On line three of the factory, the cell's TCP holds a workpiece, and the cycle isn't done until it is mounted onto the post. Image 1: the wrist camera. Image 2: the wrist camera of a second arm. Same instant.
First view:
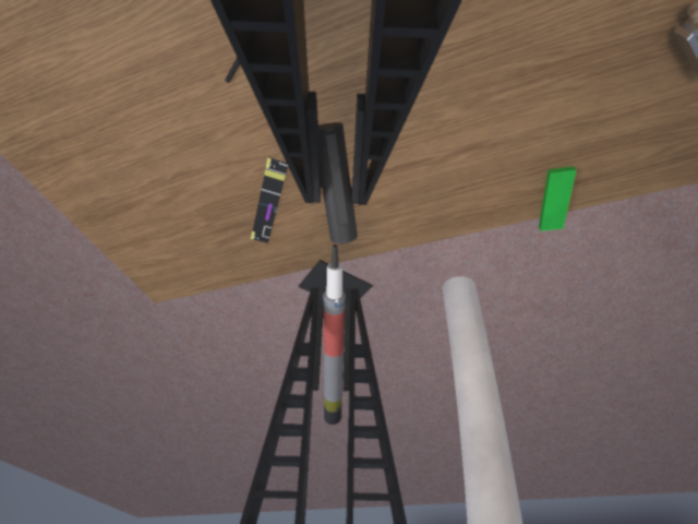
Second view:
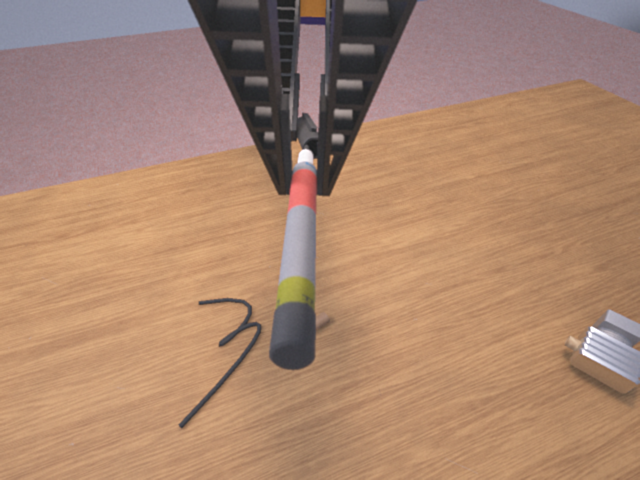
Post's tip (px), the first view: (335, 245)
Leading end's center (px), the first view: (344, 238)
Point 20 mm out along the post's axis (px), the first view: (335, 197)
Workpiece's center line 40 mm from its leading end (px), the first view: (327, 129)
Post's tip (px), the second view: (306, 147)
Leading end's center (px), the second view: (314, 148)
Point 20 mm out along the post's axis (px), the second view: (307, 130)
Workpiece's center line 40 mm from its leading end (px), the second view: (302, 126)
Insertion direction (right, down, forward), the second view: [0.00, 0.60, -0.80]
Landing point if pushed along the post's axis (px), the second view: (314, 150)
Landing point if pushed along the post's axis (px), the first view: (344, 243)
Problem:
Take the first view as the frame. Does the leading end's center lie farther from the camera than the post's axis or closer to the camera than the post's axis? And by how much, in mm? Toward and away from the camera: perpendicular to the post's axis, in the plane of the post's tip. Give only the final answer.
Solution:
Farther, 1.4 mm
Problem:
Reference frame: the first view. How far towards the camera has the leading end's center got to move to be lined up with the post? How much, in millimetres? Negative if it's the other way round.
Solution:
+1.4
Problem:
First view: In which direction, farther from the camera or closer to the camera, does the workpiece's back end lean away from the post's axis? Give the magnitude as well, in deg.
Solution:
Farther, 7 degrees
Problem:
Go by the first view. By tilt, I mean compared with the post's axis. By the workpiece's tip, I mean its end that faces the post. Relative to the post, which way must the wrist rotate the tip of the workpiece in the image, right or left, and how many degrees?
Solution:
Left, 9 degrees
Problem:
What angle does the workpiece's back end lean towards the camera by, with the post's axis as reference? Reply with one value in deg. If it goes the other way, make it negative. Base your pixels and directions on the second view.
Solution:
-7
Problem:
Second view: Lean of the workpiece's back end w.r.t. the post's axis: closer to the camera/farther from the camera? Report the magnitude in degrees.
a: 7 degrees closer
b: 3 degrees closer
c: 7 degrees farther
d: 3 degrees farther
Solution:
c
